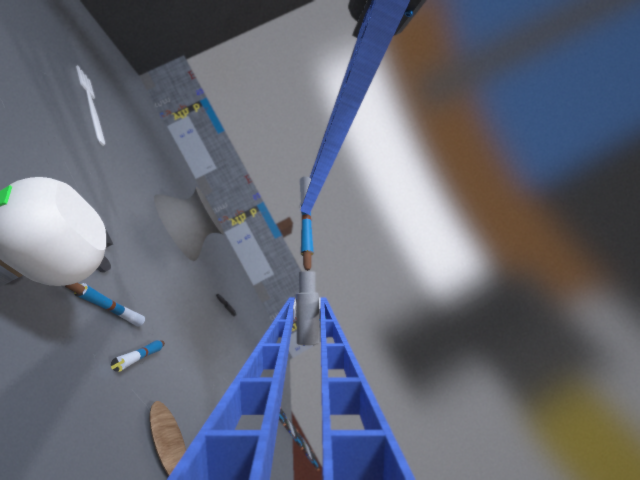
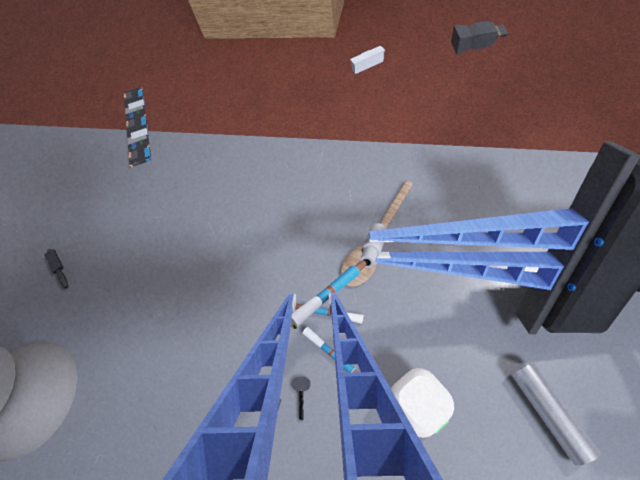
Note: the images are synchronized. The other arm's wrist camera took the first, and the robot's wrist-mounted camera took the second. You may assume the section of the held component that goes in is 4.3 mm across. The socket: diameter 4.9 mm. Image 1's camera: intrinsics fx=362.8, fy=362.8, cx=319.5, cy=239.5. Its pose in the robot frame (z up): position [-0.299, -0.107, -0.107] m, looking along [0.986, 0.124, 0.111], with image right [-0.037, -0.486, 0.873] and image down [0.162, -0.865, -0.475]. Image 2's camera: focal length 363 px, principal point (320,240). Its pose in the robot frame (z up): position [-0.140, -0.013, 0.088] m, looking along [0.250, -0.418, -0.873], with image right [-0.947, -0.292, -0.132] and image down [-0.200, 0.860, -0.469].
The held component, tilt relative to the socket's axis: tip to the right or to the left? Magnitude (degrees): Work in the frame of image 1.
0.7° right
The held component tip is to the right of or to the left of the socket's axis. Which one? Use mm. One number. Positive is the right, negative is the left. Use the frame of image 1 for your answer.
0.2
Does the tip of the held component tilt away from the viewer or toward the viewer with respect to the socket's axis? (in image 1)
toward
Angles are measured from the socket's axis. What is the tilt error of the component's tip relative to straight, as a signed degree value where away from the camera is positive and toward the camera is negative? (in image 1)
-21.7°
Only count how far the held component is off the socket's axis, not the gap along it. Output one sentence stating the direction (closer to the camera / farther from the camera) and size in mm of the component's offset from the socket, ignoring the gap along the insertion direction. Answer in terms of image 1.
The component is 1.2 mm farther from the camera.
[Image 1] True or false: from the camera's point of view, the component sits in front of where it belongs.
False
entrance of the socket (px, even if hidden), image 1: (307,272)
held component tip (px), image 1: (307,269)
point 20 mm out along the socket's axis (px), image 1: (306,232)
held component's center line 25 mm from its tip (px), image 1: (306,228)
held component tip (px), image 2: (364,262)
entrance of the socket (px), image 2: (366,262)
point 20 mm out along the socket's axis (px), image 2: (358,284)
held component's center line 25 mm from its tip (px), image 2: (336,285)
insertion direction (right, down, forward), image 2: [0.32, -0.54, 0.78]
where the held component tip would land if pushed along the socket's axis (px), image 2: (364,261)
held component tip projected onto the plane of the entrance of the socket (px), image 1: (307,272)
